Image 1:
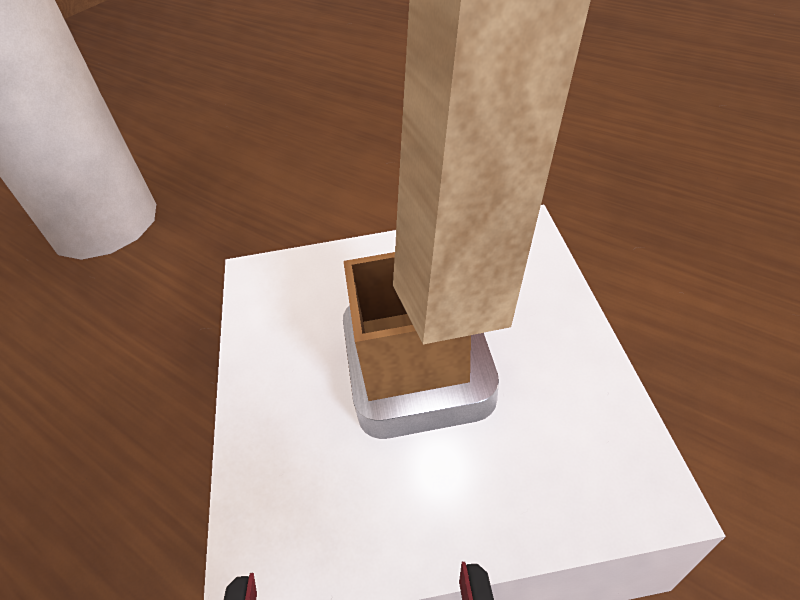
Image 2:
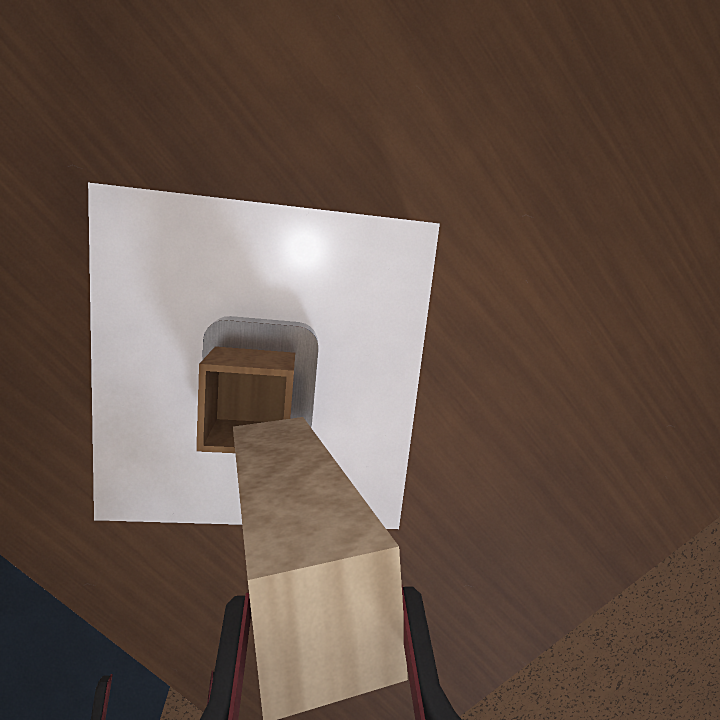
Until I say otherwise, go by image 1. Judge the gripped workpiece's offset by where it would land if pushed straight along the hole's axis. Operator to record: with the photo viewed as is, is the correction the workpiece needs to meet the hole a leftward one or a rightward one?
Leftward

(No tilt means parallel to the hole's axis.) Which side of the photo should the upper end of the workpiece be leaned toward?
The left.

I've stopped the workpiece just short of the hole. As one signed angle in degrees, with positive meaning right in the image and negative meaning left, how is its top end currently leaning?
7.8°

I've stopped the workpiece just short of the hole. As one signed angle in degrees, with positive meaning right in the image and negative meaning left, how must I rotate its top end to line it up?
-7.8°

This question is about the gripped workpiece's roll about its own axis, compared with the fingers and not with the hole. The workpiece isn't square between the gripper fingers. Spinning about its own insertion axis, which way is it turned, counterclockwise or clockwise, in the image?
counterclockwise

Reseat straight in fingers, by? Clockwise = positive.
+3.9°

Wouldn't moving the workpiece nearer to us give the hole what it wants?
No

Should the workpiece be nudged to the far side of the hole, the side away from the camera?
Yes

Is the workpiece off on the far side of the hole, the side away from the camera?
No

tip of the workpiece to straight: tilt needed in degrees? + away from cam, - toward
+8.6°

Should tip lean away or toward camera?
away

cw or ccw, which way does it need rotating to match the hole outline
cw
